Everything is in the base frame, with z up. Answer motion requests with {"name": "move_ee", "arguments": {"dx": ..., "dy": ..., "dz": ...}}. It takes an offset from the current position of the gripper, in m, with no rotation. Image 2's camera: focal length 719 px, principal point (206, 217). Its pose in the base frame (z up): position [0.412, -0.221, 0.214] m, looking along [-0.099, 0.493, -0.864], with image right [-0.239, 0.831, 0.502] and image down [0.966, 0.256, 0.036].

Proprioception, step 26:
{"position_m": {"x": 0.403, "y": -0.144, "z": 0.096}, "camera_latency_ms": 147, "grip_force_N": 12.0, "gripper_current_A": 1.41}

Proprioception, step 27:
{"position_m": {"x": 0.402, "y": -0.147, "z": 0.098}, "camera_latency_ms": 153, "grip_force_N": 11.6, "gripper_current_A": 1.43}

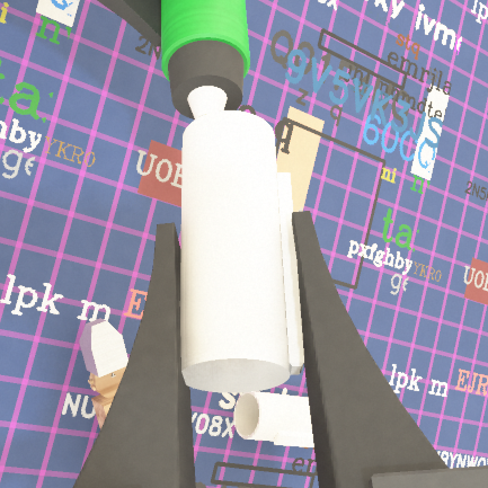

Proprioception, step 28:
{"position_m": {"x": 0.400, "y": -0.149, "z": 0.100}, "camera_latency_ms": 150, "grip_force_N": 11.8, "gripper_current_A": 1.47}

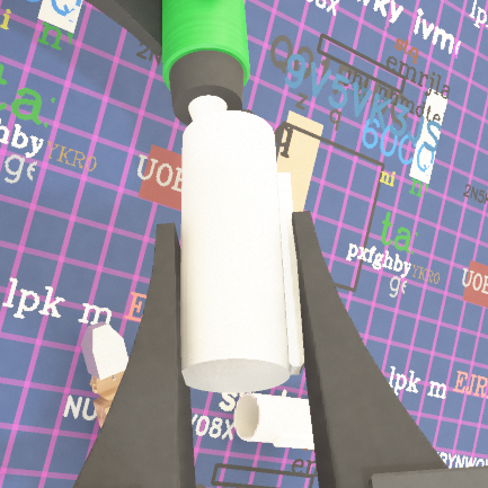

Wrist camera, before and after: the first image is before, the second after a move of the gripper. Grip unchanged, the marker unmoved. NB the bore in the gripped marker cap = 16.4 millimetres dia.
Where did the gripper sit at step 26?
{"x": 0.403, "y": -0.144, "z": 0.096}

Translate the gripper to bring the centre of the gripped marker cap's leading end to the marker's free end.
{"name": "move_ee", "arguments": {"dx": -0.001, "dy": -0.004, "dz": -0.002}}

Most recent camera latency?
150 ms
